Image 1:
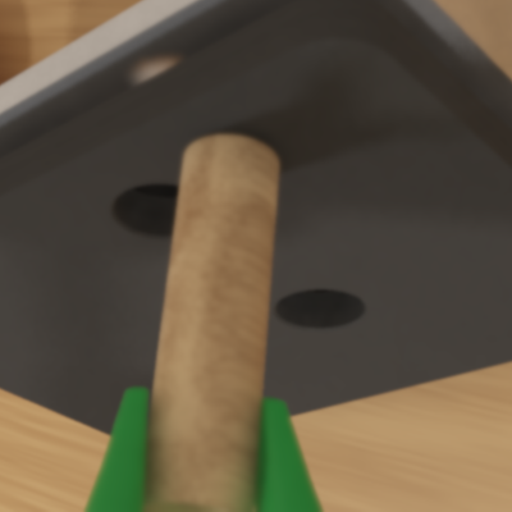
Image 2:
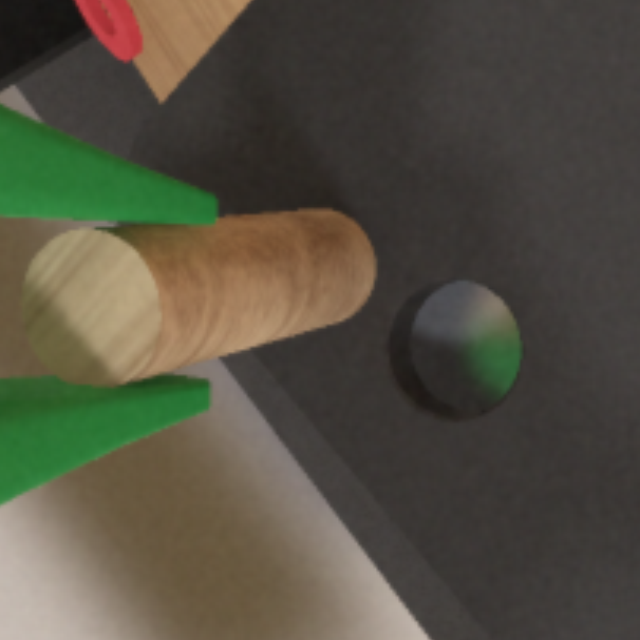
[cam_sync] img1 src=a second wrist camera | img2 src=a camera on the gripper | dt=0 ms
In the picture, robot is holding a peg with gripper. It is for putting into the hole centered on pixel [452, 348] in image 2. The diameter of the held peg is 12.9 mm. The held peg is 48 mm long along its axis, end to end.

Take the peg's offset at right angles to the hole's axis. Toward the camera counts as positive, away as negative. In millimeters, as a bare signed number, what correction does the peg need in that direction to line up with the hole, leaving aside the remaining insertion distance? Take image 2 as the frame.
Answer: 14
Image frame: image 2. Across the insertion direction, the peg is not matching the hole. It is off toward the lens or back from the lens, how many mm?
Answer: Back from the lens, 14 mm.
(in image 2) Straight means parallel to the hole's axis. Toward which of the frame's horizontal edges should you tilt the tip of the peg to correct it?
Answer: Toward the bottom edge
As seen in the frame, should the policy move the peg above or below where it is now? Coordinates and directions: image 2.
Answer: Below
